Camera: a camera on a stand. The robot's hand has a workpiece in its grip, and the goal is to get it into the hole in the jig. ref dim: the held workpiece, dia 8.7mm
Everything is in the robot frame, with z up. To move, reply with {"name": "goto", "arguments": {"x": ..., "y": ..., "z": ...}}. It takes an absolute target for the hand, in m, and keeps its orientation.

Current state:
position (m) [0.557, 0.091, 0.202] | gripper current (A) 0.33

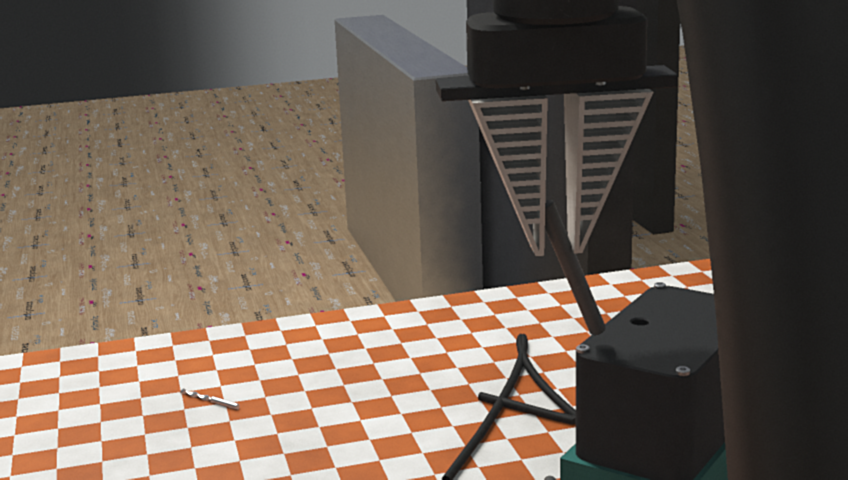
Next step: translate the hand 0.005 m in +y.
{"name": "goto", "arguments": {"x": 0.557, "y": 0.096, "z": 0.202}}
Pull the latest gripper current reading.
0.33 A
